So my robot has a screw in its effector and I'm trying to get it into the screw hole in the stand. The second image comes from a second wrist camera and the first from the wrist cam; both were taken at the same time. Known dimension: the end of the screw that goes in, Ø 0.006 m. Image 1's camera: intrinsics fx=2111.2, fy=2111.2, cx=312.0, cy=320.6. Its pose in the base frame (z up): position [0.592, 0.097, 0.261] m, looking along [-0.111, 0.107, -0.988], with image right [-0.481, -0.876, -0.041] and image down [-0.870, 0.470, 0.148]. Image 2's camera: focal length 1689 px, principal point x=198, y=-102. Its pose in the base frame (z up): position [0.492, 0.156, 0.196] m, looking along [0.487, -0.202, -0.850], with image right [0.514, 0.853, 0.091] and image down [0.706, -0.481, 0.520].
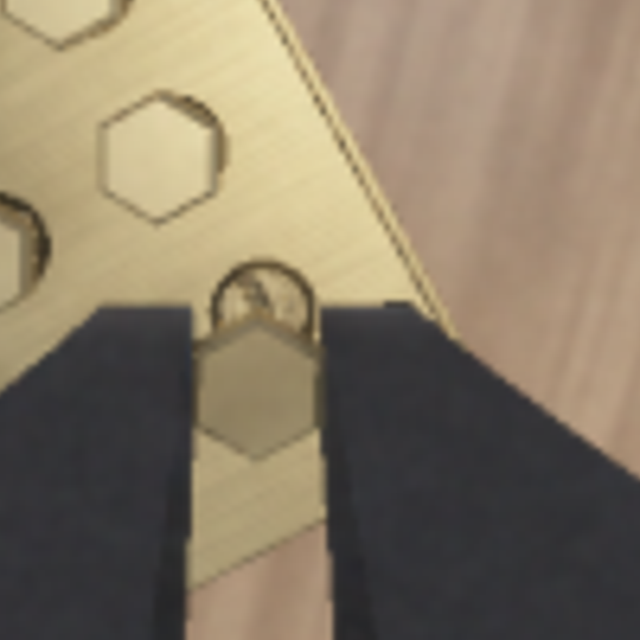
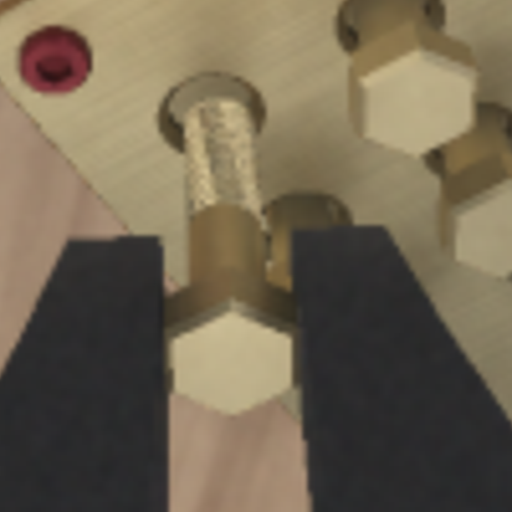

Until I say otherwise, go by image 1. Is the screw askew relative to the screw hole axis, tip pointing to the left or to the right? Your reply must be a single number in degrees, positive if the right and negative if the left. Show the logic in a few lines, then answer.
Tip at x=255, y=307
20 mm back along its center line: x=256, y=363
If it were straight, that would be at x=237, y=345
The difference has a component of 18.9 px to the right
At about 13.31 px/mm, that's 18.9 / 13.31 = 1.4 mm
Its tail end leans asin(1.4 / 20) = 4° that way, so its tip points to the left
So: -4
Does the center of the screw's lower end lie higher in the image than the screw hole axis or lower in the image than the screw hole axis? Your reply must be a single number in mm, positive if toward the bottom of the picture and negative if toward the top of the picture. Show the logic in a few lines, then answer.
Tip at x=255, y=307, screw hole at x=263, y=313
Gap along the axis ≈ 0.4 mm
Pushed straight in, it lands at x=256, y=306
Its miss has a component of 6.3 px toward the top of the picture
Scale that way ≈ 11.72 px/mm
Offset = 6.3 / 11.72 = 0.5 mm
So: -0.5
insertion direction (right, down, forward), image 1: [0.04, -0.15, 0.99]
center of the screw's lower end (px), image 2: x=219, y=124
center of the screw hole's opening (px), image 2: x=211, y=116
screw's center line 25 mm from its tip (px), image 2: x=229, y=328
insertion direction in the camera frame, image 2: [-0.09, -0.52, 0.85]
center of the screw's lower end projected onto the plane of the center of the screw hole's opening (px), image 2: x=219, y=121
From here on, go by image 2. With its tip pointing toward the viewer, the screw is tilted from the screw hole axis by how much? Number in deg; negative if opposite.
-4
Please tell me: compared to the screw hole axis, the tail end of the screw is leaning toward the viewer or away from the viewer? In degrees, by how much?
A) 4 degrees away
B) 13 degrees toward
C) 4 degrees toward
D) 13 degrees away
C
